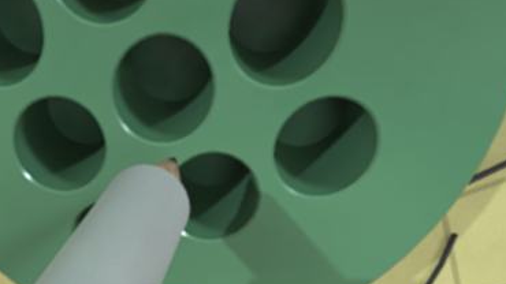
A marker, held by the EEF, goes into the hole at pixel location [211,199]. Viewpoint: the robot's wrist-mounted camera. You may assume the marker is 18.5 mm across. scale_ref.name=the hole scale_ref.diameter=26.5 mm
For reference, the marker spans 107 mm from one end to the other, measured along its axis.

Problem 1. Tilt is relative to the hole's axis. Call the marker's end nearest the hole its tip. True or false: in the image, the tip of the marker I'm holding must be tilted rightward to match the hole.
False
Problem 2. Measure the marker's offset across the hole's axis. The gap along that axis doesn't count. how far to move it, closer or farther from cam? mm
farther, 14.9 mm
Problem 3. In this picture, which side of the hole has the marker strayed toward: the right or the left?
It has strayed toward the left.
